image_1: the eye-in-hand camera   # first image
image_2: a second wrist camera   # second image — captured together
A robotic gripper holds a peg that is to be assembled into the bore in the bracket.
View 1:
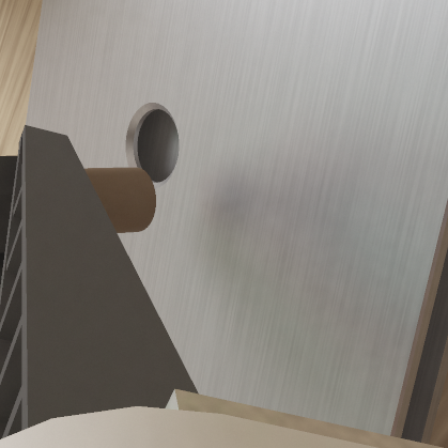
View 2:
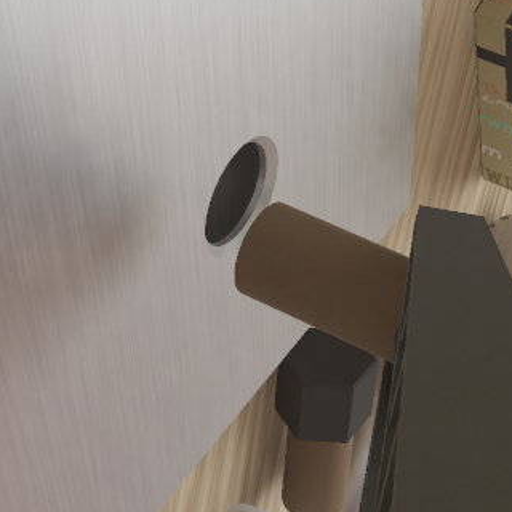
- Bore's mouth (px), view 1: x=151, y=145
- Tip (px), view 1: x=135, y=199
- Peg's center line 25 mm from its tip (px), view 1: x=22, y=204
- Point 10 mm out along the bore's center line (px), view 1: x=111, y=145
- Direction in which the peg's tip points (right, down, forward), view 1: [0.86, -0.01, 0.52]
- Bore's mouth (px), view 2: x=242, y=197
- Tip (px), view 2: x=262, y=248
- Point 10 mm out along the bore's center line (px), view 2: x=305, y=224
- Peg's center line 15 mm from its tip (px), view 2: x=366, y=294
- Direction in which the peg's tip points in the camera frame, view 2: [-0.87, -0.38, 0.31]
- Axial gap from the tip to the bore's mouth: 12 mm
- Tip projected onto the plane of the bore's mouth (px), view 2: x=184, y=213
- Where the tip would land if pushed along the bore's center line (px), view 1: x=183, y=198
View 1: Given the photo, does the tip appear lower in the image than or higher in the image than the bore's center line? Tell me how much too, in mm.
Lower, 11 mm
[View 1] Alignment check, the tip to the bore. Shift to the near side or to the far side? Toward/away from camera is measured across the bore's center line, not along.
Far side
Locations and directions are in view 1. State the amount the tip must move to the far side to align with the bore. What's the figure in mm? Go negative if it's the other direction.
10
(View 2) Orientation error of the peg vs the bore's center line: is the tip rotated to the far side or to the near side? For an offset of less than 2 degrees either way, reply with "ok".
ok
